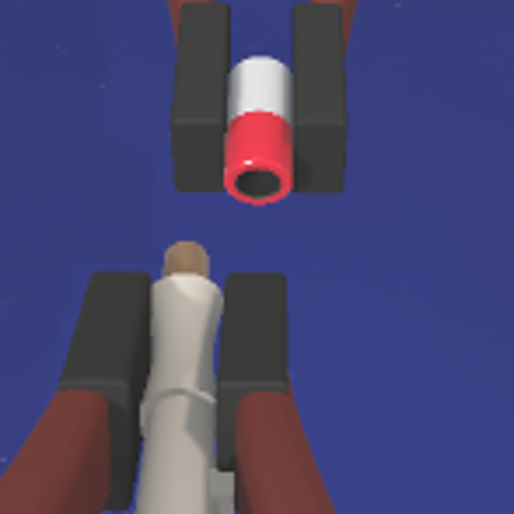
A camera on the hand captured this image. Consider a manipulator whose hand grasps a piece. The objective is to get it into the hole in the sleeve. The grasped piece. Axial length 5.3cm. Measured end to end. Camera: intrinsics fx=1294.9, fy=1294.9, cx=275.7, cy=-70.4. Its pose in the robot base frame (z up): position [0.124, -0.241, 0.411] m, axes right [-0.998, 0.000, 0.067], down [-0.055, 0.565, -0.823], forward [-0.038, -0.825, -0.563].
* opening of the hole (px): [258, 184]
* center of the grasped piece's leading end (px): [185, 257]
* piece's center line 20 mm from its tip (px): [182, 353]
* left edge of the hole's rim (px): [236, 183]
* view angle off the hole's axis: 50.8 degrees
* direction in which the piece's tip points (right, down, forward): [-0.04, -0.47, 0.88]
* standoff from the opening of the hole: 14.9 mm
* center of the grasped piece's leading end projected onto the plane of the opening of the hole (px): [191, 181]
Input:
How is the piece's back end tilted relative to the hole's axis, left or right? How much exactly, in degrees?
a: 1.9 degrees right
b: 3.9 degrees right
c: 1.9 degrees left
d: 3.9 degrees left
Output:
a
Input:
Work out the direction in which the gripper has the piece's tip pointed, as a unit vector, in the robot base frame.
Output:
[0.03, -0.99, -0.11]
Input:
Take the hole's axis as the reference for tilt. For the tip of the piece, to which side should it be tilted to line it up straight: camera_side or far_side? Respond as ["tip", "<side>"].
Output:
["tip", "camera_side"]
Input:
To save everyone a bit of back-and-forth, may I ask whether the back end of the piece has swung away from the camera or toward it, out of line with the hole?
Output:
Toward
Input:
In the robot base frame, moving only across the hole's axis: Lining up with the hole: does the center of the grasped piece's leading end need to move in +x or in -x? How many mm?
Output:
11.1 mm -x
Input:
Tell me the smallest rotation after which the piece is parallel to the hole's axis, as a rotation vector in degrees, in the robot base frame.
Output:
[-12, 0, -2]
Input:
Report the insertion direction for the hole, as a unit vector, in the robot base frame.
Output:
[0.00, -1.00, 0.09]
